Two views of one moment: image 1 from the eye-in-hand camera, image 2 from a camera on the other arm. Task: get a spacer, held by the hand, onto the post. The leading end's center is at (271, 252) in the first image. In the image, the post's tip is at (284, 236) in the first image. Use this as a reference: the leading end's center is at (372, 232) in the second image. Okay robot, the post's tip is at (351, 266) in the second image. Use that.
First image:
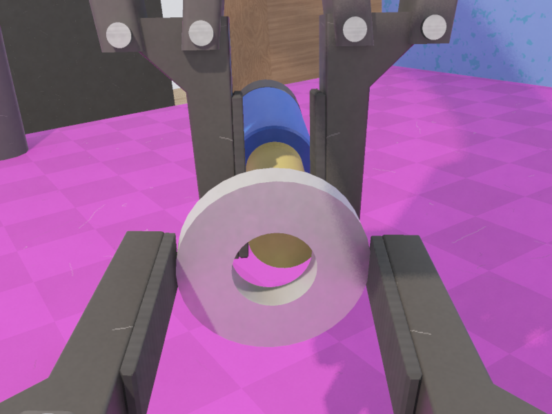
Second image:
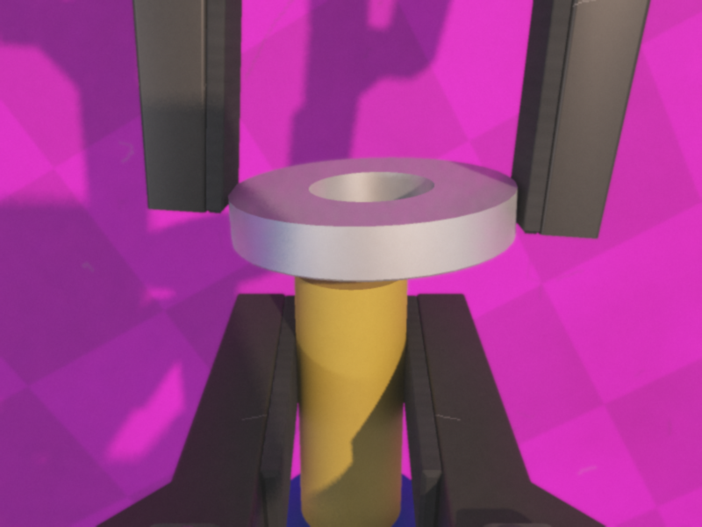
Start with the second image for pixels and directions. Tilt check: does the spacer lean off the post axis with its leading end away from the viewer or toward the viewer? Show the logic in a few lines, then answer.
If it were straight, the spacer would be seen about 71° from end-on
It's seen about 73° from end-on
Its back end leans 73 - 71 = 2° away from the viewer, so its leading end points toward the viewer
=> toward
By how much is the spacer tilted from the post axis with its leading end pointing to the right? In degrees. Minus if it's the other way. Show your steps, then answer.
Leading end at (372, 232)
10 mm back along its center line: (370, 154)
If it were straight, that would be at (373, 154)
The difference has a component of 3.2 px to the left
At about 8.25 px/mm, that's 3.2 / 8.25 = 0.4 mm
Its back end leans asin(0.4 / 10) = 2° that way, so its leading end points to the right
=> 2
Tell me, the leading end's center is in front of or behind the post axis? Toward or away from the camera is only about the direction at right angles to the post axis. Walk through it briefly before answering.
The second image: leading end at (372, 232), post at (351, 266)
The first image: leading end at (271, 252), post at (284, 236)
Let g be the gap along the axis, d the offset away from the second image's camera, and s the offset to the right in the second image
s ≈ 2.7 mm
In the second image it looks 4.3 mm out along the axis: 0.93 g + 0.38 d - 0.01 s = 4.3
In the first image it looks 2.8 mm out along the axis: 0.46 g + 0.88 d - 0.12 s = 2.8
Solving: g = 4.1 mm, d = 1.4 mm
=> behind
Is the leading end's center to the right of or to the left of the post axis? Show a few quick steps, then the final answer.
Leading end at (372, 232), post at (351, 266)
Gap along the axis ≈ 4.1 mm
Pushed straight on, it lands at (372, 262)
Its miss has a component of 21.6 px to the right
Scale that way ≈ 7.86 px/mm
Offset = 21.6 / 7.86 = 2.7 mm
=> right
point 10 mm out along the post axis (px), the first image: (288, 261)
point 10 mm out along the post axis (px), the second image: (351, 190)
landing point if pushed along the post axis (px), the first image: (270, 242)
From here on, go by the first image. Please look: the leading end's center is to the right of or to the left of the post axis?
left
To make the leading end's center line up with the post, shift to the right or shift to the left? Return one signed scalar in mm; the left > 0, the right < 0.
-2.9
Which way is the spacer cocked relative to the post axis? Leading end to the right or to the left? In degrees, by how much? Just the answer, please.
left, 2°
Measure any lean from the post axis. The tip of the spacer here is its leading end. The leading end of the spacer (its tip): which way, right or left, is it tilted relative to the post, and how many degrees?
Left, 2°
